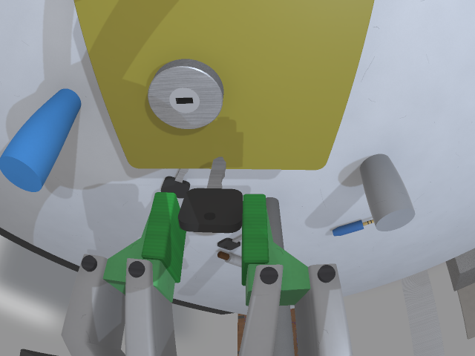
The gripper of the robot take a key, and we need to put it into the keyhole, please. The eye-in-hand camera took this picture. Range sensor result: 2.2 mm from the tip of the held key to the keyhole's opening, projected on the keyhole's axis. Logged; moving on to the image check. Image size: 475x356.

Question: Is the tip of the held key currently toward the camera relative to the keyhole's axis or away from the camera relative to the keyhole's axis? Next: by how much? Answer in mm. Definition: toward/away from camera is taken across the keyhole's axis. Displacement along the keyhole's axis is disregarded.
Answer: away, 28.3 mm

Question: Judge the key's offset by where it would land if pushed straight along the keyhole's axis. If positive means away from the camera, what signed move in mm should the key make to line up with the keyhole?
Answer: -28.3 mm
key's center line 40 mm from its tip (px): [211, 210]

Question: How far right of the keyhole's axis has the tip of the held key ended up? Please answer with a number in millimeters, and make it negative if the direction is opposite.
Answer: +19.5

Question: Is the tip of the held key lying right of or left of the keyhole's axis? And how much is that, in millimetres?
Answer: right, 19.5 mm
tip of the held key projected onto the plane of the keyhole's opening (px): [221, 155]
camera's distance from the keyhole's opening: 10.6 cm
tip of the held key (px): [220, 159]
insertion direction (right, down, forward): [0.01, -0.78, 0.63]
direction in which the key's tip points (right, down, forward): [0.02, -0.51, 0.86]

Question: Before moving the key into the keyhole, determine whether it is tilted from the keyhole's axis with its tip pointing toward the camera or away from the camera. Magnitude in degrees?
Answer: away, 20°

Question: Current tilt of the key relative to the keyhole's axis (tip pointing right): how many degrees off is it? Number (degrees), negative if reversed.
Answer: +5
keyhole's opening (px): [184, 100]
